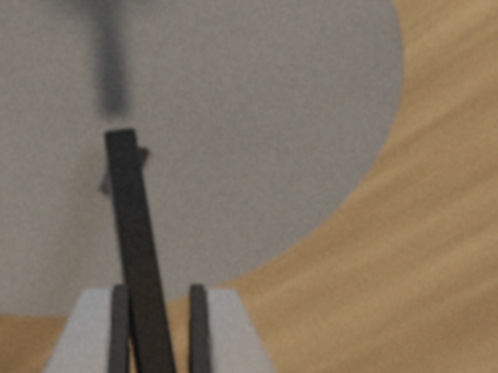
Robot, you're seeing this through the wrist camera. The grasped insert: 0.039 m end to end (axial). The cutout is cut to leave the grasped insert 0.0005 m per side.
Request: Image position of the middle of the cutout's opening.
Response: x=124, y=174
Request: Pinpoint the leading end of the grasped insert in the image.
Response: x=120, y=150
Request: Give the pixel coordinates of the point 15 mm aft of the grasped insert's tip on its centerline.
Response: x=138, y=267
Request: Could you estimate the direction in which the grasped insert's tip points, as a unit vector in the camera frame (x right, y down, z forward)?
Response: [-0.14, -0.81, 0.57]
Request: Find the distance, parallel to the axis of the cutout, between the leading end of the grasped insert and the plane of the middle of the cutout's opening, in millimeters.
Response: 4.1 mm
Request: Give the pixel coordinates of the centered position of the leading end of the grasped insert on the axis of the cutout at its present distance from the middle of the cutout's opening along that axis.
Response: x=127, y=201
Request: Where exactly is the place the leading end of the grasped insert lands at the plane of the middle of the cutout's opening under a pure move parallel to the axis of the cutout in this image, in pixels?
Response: x=117, y=122
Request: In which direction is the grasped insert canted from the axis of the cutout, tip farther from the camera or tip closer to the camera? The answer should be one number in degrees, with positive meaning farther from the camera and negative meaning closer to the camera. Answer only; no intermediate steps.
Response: -1
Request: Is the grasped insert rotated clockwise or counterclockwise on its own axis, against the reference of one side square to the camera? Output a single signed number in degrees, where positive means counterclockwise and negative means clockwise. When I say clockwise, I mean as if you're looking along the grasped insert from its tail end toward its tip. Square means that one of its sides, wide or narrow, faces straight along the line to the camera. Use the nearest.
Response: -4
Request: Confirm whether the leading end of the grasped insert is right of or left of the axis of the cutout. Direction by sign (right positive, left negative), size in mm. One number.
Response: -0.1
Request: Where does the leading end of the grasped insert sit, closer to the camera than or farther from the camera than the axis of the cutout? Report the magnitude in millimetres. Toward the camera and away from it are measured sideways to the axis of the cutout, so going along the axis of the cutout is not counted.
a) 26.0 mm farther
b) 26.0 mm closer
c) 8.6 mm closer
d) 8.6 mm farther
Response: c
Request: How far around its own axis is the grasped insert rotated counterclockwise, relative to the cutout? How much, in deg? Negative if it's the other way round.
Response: 15
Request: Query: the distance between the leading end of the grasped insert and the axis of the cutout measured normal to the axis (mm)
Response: 8.6
